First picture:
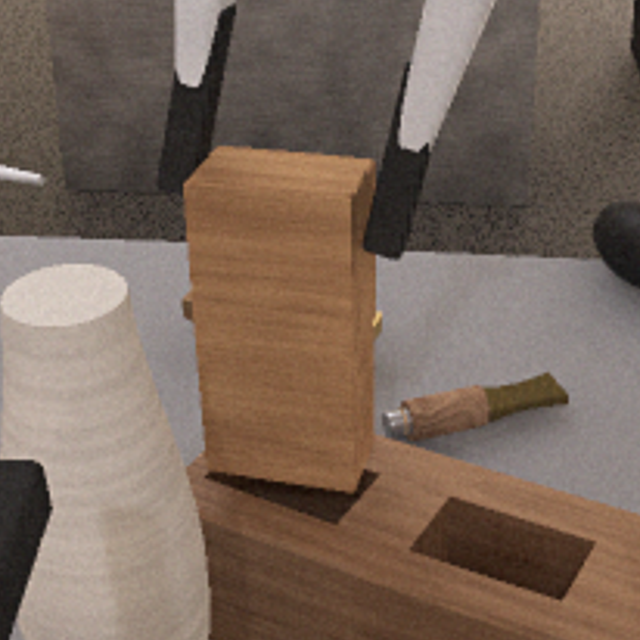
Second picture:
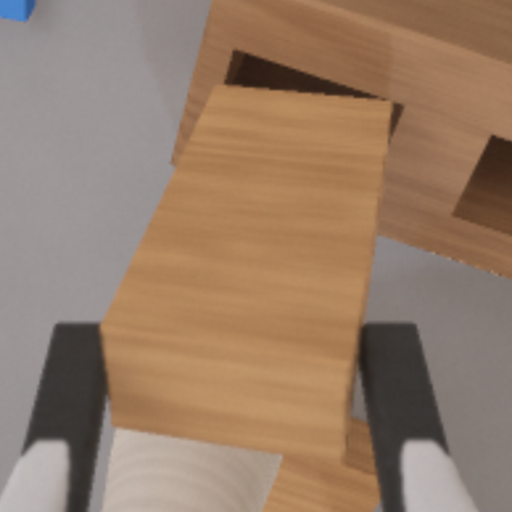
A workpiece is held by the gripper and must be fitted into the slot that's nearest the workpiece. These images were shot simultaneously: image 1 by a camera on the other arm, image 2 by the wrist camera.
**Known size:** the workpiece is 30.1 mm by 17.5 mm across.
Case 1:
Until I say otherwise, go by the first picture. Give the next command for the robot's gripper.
Twist the workpiece 15° clockwise, as seen from its rear end. Then push it straight in.

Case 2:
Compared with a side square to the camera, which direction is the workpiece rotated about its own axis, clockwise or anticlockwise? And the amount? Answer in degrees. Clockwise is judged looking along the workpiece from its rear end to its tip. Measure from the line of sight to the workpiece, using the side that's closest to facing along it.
clockwise, 18°
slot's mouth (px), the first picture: (291, 475)
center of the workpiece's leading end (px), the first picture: (292, 457)
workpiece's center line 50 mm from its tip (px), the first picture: (282, 233)
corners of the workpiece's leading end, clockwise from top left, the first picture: (236, 424), (372, 444), (352, 492), (210, 470)
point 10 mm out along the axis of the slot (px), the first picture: (290, 436)
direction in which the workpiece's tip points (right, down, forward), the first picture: [-0.01, 0.87, 0.49]
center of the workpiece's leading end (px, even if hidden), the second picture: (301, 135)
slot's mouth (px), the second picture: (303, 120)
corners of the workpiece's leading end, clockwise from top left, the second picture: (218, 85), (389, 102), (381, 184), (220, 166)
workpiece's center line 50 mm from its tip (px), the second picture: (244, 329)
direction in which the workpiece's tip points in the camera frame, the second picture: [0.21, -0.56, 0.81]
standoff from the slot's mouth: 5 mm
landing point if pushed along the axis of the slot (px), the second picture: (305, 121)
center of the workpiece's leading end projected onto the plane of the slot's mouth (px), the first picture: (292, 476)
